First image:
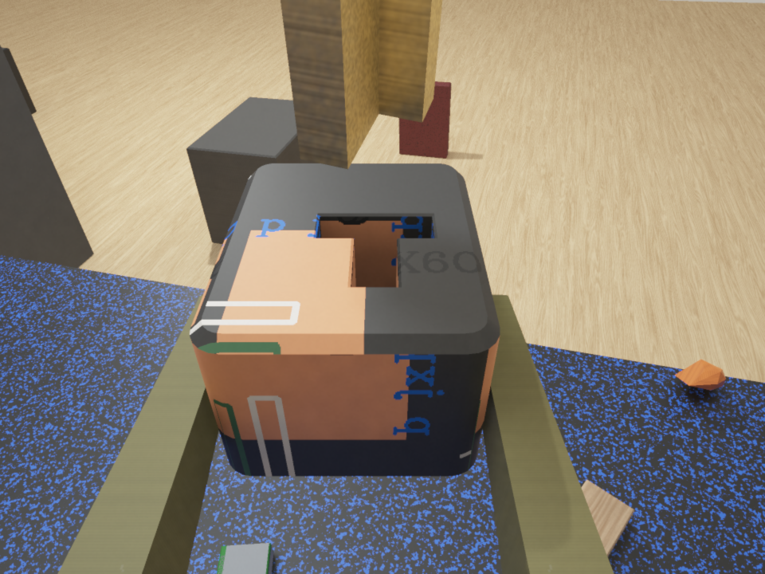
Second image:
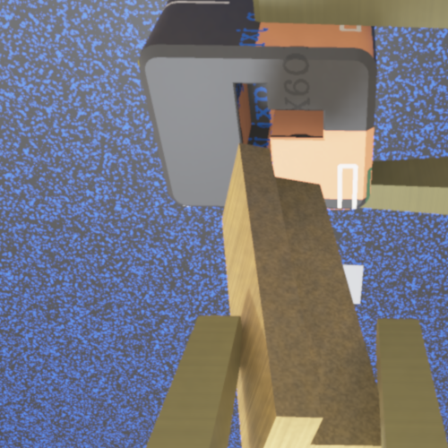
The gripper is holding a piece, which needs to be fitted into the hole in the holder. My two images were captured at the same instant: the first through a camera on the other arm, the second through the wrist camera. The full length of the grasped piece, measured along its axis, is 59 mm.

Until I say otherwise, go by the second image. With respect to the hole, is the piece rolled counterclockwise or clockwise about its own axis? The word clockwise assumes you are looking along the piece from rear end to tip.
Clockwise

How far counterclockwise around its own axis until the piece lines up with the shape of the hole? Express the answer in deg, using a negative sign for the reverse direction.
17.4

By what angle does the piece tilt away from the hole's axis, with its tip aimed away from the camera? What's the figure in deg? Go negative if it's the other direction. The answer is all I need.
2.8

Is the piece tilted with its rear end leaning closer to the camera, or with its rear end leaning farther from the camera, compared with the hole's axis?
Closer

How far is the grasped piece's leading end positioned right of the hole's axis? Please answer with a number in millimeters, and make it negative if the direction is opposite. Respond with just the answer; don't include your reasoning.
0.4

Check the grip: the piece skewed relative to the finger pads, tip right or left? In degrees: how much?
11.1° left

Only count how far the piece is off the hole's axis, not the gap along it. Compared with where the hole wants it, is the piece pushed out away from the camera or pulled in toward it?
Pushed out
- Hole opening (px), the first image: (375, 247)
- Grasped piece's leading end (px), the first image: (349, 122)
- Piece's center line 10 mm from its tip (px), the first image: (346, 42)
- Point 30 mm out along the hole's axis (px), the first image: (373, 20)
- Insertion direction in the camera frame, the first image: [0.00, 0.77, 0.64]
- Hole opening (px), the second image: (281, 124)
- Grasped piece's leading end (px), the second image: (274, 189)
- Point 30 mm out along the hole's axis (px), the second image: (268, 214)
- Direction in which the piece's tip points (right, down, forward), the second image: [-0.18, -0.71, 0.68]
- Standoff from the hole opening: 18.4 mm
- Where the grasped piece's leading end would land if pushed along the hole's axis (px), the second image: (281, 137)
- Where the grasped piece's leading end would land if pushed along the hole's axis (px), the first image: (354, 246)

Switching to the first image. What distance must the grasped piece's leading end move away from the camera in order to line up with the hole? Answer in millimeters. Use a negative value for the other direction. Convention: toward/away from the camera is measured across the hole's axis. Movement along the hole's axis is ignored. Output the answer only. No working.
-0.3

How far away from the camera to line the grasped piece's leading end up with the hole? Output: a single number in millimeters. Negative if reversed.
-0.3
